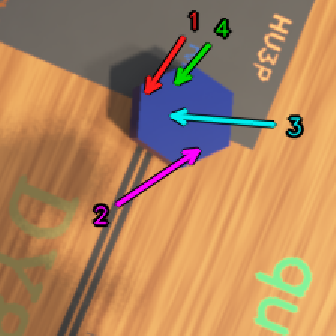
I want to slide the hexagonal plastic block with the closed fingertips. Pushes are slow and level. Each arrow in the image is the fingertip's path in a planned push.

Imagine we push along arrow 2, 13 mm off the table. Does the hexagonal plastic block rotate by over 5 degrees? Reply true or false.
true
